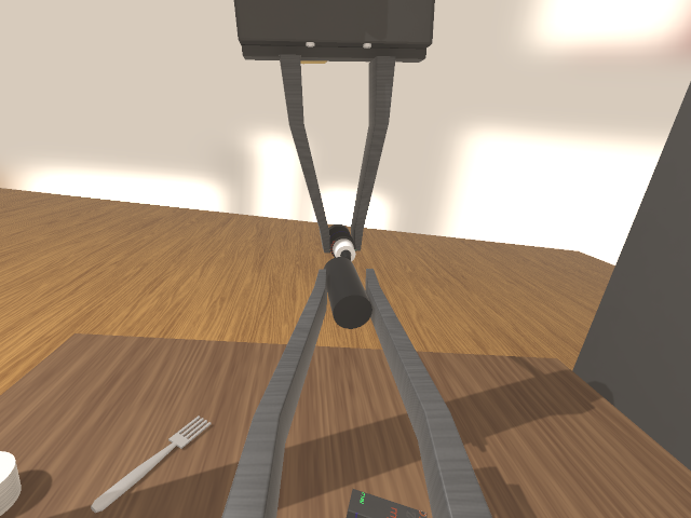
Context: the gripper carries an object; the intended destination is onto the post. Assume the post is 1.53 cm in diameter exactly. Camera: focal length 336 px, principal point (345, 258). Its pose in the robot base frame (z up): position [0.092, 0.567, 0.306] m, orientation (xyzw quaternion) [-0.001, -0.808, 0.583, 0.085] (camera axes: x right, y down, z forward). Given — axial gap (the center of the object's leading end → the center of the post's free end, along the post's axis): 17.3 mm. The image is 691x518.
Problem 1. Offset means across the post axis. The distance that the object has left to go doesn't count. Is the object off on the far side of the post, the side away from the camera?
No

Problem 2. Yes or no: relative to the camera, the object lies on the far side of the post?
No

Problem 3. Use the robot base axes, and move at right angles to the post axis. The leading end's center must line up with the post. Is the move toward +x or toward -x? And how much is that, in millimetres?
-x, 8 mm

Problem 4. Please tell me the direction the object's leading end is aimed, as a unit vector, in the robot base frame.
[0.08, -0.99, 0.09]

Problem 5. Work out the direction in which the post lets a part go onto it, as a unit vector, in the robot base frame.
[0.08, -0.99, 0.09]

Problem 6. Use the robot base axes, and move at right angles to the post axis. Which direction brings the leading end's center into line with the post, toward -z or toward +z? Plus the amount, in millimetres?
+z, 1 mm

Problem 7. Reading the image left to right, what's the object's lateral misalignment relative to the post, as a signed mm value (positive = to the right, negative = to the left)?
-8 mm

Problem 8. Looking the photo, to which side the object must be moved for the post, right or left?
Right

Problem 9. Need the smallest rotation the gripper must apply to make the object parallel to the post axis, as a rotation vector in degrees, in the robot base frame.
[0, 0, 0]

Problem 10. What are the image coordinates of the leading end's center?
(338, 271)

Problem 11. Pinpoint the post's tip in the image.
(347, 259)

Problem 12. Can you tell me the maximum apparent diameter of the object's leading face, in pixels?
32 px

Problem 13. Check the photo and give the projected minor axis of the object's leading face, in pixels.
28 px

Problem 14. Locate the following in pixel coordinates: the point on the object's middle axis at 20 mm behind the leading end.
(344, 287)

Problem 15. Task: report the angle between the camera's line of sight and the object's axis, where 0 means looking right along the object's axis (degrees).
28°

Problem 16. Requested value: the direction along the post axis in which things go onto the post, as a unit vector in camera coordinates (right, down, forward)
[-0.16, -0.42, 0.90]

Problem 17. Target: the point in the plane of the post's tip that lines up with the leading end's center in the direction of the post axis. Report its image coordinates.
(335, 259)

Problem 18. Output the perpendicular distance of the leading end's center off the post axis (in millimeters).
8 mm
